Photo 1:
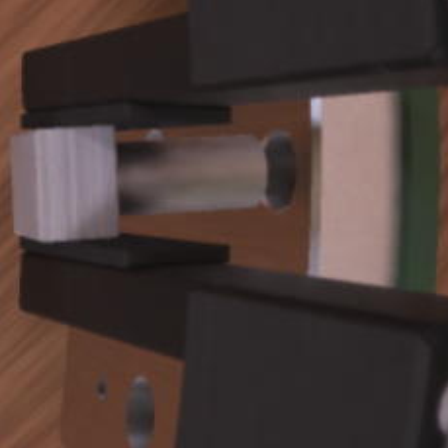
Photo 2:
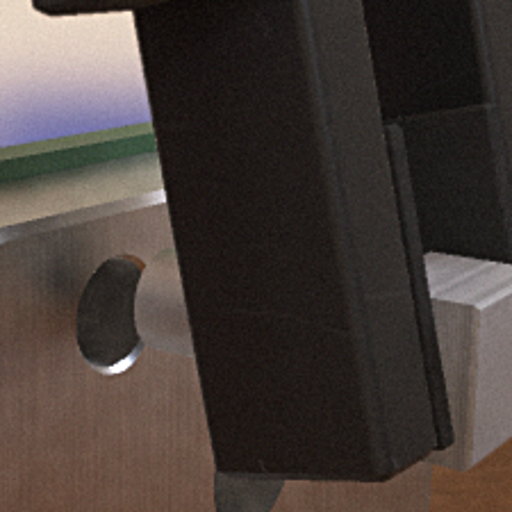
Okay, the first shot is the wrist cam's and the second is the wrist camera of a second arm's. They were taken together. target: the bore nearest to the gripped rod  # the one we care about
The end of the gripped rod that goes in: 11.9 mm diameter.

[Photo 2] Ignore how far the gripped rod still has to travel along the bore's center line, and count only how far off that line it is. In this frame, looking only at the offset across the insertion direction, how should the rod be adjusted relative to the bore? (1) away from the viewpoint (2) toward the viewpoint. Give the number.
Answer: 1
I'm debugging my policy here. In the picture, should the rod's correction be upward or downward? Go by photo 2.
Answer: Downward
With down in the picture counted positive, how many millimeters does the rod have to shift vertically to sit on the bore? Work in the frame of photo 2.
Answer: 3.0 mm
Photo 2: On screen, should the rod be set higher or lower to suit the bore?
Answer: lower
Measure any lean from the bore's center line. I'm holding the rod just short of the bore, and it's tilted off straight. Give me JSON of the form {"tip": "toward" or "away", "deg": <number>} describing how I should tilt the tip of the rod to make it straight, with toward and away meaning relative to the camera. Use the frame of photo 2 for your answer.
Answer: {"tip": "away", "deg": 3}
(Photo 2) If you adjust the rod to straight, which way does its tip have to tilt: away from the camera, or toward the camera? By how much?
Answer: Away from the camera, 3 degrees
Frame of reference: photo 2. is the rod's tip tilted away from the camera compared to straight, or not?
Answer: no
